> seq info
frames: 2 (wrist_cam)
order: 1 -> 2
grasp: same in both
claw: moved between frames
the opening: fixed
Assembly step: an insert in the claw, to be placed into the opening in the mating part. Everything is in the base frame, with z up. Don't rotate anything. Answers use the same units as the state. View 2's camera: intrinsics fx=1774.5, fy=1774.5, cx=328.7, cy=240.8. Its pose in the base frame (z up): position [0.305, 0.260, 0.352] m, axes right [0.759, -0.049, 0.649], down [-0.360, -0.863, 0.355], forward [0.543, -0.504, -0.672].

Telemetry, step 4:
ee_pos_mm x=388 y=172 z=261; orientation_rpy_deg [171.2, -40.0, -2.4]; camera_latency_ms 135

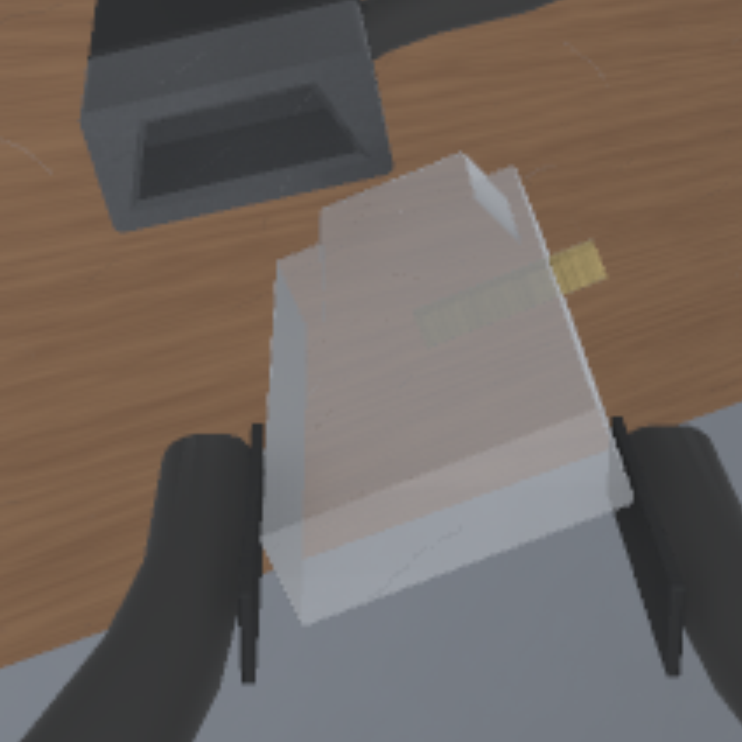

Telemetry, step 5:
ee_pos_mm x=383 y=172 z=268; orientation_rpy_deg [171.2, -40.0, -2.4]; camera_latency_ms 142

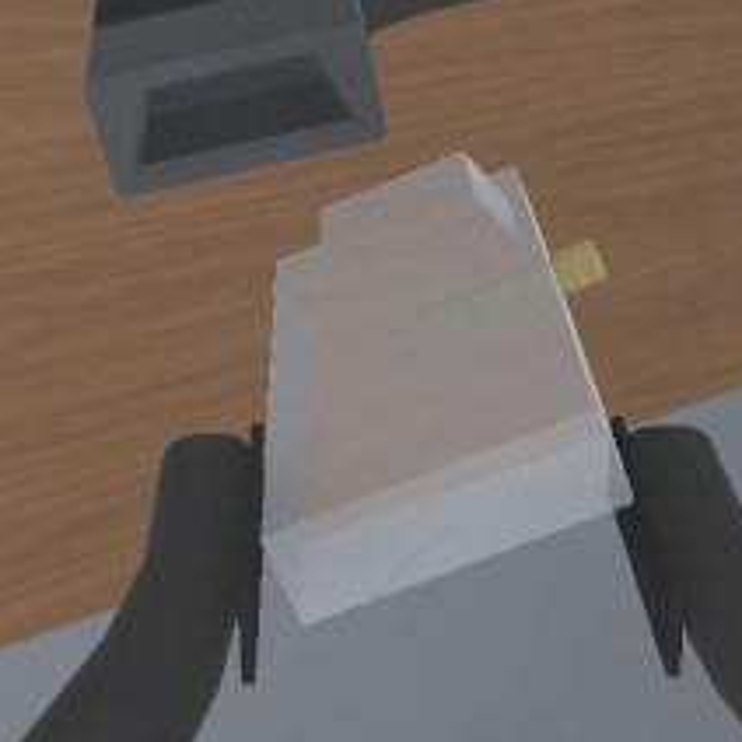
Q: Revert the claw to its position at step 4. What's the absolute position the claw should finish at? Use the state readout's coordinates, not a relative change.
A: x=388 y=172 z=261
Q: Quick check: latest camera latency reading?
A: 142 ms
